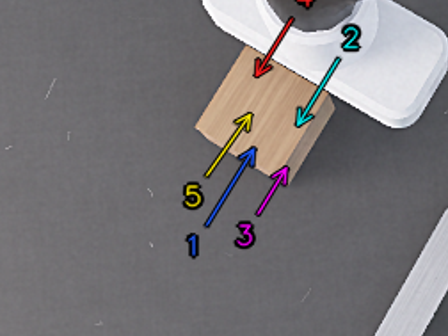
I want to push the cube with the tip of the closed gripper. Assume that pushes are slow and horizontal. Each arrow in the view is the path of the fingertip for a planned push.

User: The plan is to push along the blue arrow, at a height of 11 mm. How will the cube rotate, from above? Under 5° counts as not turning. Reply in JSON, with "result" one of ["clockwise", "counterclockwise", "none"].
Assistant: {"result": "none"}
